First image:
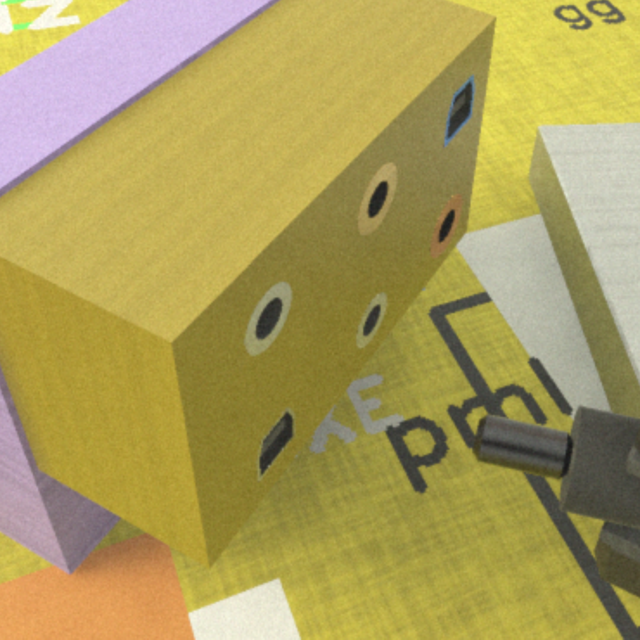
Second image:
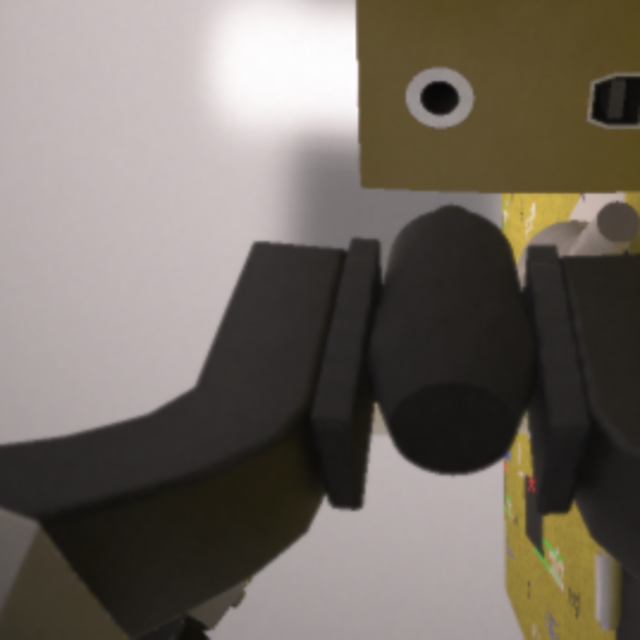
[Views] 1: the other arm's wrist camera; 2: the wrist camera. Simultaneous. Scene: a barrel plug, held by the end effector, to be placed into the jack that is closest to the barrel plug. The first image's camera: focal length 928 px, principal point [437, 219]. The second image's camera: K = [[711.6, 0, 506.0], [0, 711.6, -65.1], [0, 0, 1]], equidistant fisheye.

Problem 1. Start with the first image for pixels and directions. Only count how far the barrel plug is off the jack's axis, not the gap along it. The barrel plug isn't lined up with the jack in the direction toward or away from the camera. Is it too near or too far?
Too far
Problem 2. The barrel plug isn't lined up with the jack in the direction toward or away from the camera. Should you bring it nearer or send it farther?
Nearer
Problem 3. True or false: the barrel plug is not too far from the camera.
False
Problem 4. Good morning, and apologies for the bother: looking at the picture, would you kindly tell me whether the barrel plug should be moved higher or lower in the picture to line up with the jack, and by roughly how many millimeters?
Higher, by 2.0 mm
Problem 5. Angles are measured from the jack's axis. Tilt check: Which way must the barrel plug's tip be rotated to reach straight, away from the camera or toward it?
The tip must be rotated 9° away from the camera.
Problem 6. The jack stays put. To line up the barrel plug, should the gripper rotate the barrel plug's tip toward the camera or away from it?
Rotate the tip 9° away from the camera.
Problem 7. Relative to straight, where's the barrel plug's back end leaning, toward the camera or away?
It's leaning away from the camera.
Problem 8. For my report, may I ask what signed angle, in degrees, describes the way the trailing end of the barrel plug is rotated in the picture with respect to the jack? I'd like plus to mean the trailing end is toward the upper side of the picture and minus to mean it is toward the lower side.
+13°
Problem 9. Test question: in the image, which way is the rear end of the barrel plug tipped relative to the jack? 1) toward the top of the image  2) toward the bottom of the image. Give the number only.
1
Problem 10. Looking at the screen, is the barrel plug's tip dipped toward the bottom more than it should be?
Yes
